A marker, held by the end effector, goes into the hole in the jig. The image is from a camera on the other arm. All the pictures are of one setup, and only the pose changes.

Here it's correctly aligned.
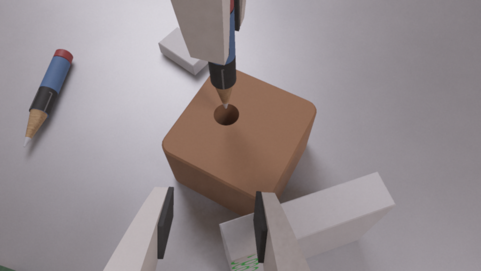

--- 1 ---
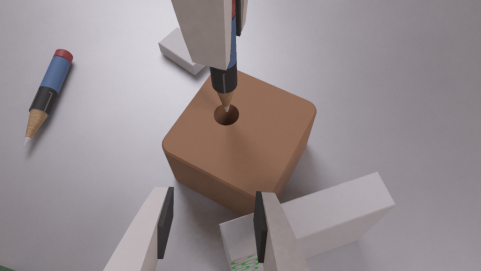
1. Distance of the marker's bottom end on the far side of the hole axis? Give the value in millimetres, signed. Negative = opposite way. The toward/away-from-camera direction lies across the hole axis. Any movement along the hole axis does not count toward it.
-0.6
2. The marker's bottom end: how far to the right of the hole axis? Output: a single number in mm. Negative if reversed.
0.5
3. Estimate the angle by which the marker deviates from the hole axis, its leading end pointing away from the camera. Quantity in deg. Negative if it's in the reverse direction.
0
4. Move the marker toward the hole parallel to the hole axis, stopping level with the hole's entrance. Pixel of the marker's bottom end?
(227, 115)
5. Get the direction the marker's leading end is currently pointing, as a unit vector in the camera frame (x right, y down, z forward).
[0.01, 0.48, 0.88]

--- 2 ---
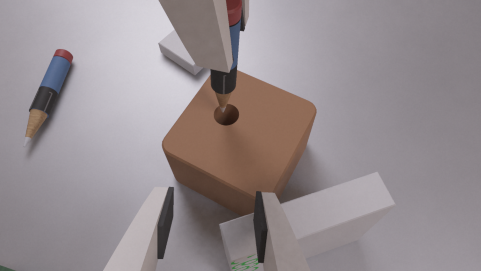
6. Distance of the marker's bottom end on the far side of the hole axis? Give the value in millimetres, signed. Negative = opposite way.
0.9
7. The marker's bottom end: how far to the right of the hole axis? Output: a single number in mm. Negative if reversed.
-2.1
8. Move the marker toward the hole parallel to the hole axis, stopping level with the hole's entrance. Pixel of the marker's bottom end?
(222, 113)
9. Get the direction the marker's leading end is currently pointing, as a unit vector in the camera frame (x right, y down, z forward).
[-0.06, 0.48, 0.88]

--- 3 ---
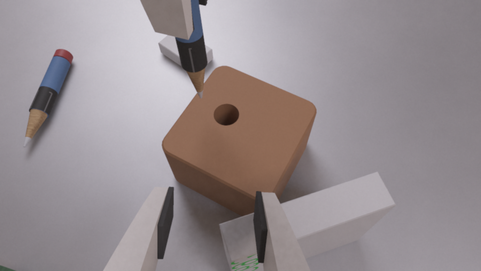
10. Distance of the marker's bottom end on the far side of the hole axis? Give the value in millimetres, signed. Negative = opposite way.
5.2
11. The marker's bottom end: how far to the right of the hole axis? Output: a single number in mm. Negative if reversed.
-14.2
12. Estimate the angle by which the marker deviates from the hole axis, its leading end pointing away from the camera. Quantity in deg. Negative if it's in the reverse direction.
-6
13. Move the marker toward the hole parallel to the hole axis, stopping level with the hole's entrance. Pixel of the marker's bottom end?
(203, 110)
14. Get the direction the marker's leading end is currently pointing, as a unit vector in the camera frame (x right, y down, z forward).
[0.03, 0.57, 0.82]

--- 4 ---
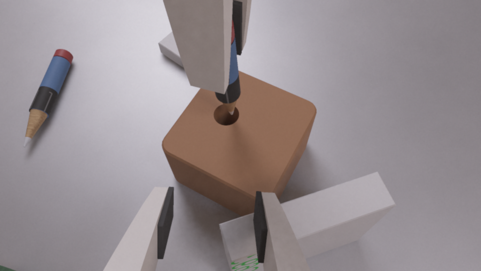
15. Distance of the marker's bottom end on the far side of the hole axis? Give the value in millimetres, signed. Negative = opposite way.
-0.7
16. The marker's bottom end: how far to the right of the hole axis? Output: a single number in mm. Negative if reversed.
3.4
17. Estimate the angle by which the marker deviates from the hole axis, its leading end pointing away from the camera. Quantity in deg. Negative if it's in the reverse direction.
7
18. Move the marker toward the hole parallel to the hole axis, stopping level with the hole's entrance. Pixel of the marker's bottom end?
(231, 115)
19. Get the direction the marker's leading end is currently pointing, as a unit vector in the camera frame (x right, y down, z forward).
[0.05, 0.37, 0.93]

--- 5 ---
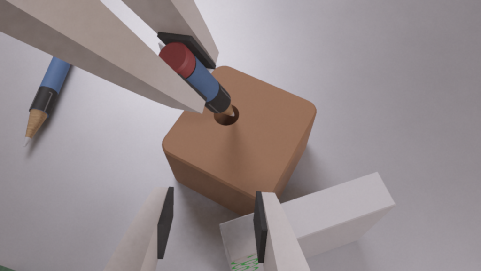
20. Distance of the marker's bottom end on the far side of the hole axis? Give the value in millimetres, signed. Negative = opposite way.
-1.8
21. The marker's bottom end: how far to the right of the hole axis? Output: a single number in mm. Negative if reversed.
4.3
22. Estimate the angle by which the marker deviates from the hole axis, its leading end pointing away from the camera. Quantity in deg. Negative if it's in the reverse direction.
14
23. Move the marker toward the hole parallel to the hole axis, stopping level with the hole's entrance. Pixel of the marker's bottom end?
(233, 116)
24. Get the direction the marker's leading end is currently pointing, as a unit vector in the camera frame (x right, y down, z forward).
[0.26, 0.22, 0.94]

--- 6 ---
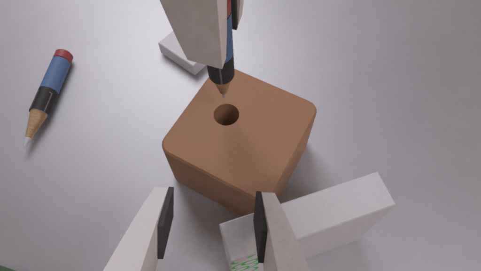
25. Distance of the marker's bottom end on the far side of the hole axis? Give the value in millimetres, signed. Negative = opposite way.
5.3
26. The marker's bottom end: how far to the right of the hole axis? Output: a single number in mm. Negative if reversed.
-0.4
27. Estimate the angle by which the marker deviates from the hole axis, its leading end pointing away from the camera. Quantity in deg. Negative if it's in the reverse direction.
8
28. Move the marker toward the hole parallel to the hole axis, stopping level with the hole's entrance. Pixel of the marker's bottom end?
(225, 107)
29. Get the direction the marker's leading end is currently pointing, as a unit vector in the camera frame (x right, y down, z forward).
[0.01, 0.36, 0.93]
